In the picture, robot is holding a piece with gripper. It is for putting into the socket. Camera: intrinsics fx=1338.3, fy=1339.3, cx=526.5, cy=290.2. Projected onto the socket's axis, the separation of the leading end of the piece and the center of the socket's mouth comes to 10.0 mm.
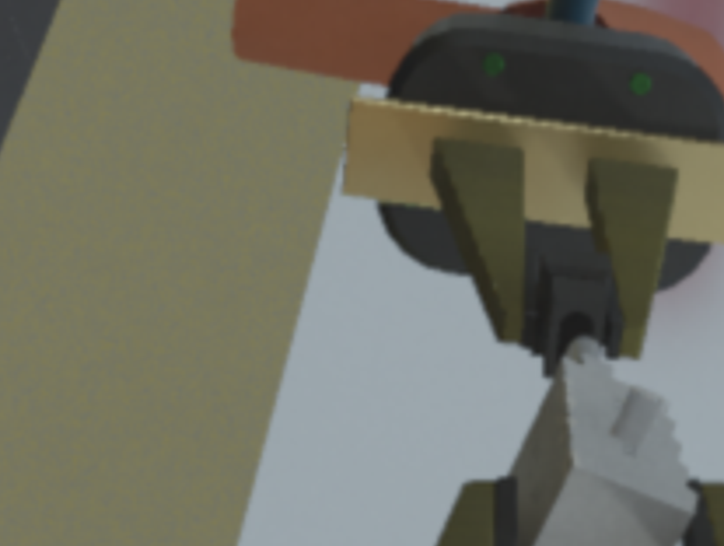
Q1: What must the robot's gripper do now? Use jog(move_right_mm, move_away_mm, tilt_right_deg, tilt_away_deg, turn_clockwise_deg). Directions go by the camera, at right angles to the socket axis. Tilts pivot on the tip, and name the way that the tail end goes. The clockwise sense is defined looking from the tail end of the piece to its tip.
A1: jog(0.0, 0.1, 0, 0, -16)
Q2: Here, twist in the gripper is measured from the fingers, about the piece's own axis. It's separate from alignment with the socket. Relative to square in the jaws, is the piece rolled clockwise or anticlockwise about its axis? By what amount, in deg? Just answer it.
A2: 24° clockwise
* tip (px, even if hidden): (577, 366)
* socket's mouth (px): (574, 342)
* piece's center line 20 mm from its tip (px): (584, 422)
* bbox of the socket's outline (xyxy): [555, 311, 594, 373]
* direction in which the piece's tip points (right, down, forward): [0.00, -0.29, 0.96]
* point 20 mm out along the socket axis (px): (580, 393)
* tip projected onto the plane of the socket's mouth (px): (574, 341)
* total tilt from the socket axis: 0°
